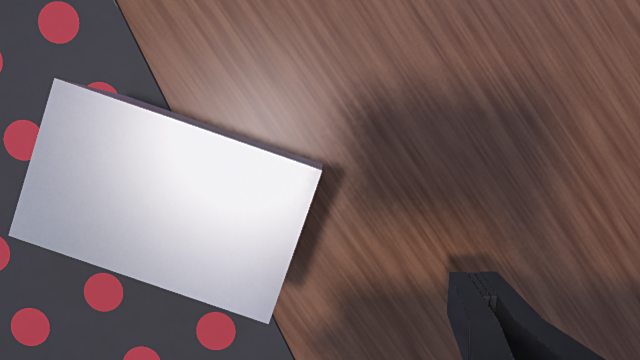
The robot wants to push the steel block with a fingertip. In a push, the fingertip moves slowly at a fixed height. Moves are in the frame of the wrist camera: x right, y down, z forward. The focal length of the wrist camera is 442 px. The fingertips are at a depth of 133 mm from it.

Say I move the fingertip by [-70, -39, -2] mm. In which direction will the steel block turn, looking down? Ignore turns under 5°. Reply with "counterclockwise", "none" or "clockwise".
counterclockwise

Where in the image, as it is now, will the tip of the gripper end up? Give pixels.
[236, 164]

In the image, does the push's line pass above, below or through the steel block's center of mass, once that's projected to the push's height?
Above it
